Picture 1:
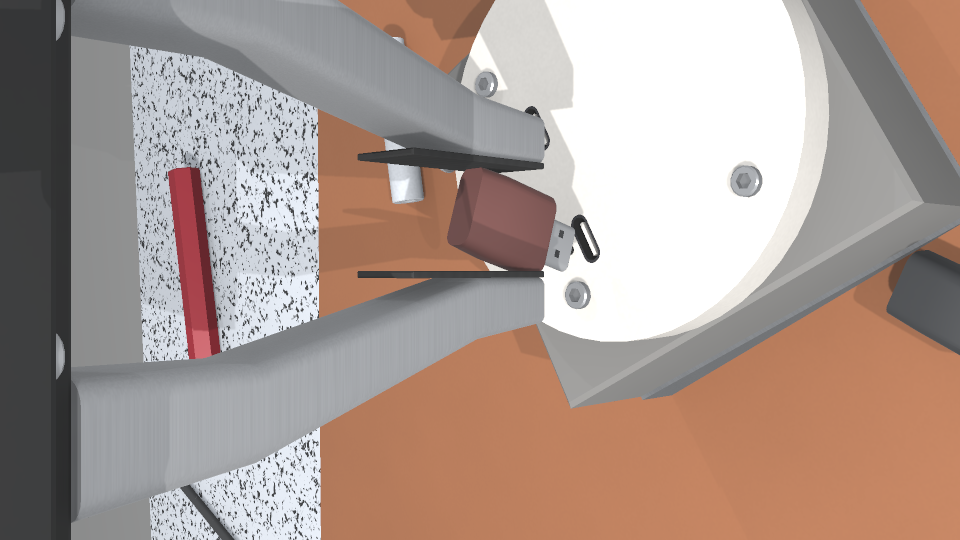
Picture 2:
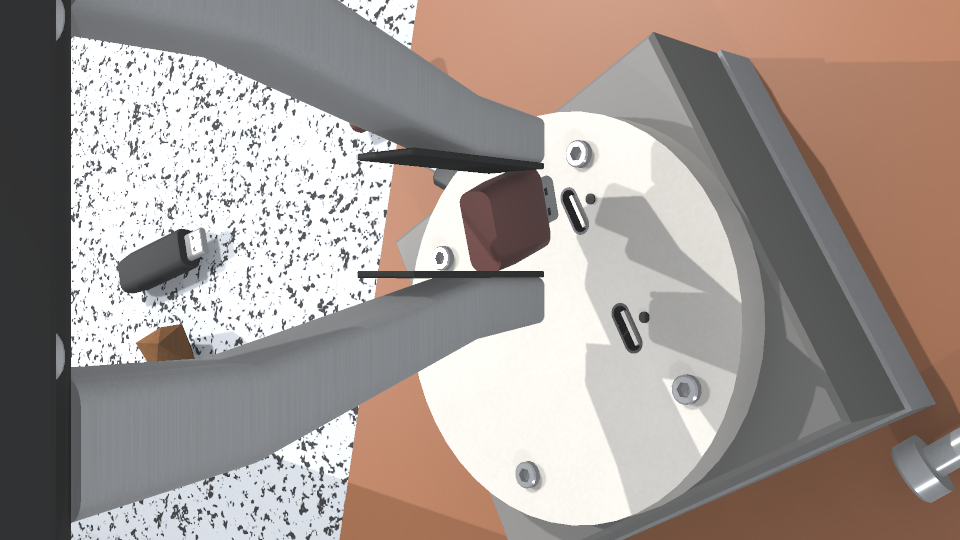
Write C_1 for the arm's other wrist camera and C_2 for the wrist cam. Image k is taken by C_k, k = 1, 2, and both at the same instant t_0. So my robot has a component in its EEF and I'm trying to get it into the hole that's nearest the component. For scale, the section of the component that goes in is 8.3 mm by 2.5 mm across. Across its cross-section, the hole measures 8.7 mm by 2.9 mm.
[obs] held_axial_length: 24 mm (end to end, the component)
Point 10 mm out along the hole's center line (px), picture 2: (540, 208)
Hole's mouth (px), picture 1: (585, 238)
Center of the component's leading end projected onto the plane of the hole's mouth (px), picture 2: (571, 199)
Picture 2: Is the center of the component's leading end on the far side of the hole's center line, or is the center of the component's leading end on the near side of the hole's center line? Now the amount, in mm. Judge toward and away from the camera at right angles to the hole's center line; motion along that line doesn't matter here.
1.1 mm to the far side
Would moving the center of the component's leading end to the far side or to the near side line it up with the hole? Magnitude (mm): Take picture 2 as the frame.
1.1 mm to the near side
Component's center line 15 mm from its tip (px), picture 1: (505, 223)
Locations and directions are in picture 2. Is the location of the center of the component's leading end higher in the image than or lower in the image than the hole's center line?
Higher
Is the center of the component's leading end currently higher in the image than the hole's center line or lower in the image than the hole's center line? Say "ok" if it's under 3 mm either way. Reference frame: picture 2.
ok
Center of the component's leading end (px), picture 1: (567, 249)
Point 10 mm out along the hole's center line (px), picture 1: (550, 237)
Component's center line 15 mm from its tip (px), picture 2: (508, 218)
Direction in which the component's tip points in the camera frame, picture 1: [0.75, 0.29, 0.59]
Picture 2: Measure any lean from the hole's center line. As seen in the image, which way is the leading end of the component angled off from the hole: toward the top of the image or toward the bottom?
top
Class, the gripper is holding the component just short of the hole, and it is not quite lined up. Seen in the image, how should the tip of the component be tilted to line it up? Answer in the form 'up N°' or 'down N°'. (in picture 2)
down 16°
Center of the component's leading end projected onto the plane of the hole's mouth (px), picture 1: (589, 250)
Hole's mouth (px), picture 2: (574, 210)
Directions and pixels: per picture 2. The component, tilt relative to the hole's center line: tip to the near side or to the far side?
Far side
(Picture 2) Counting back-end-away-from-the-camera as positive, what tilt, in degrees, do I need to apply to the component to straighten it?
10 degrees
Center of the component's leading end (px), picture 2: (550, 197)
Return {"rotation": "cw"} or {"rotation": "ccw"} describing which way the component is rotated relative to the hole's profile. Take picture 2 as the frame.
{"rotation": "cw"}
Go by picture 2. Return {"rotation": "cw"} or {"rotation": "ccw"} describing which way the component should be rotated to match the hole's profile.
{"rotation": "ccw"}
